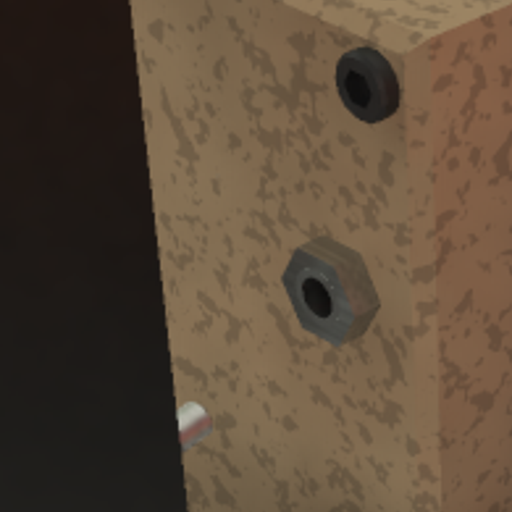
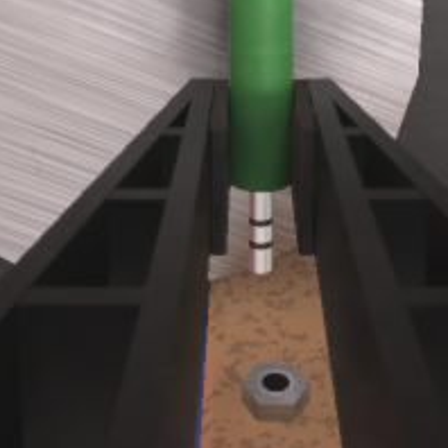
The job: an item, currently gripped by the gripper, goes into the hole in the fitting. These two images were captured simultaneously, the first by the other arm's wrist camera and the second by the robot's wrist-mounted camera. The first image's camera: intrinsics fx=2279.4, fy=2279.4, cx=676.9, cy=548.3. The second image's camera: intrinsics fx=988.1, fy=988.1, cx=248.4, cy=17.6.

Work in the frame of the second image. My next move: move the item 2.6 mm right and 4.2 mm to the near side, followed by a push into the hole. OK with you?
No. Tilt the item's tail end 9° to the near side, pivoting on its tip. Then make that move, and push it straight in.
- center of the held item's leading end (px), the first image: (203, 414)
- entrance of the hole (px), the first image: (317, 297)
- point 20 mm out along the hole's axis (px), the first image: (151, 380)
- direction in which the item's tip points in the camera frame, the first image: [0.63, -0.56, 0.53]
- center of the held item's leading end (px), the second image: (260, 271)
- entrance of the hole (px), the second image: (275, 382)
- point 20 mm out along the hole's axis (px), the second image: (278, 267)
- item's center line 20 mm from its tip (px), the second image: (260, 141)
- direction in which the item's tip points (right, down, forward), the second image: [0.00, 0.98, 0.19]
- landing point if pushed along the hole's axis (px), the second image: (258, 363)
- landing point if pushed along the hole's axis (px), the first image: (337, 345)
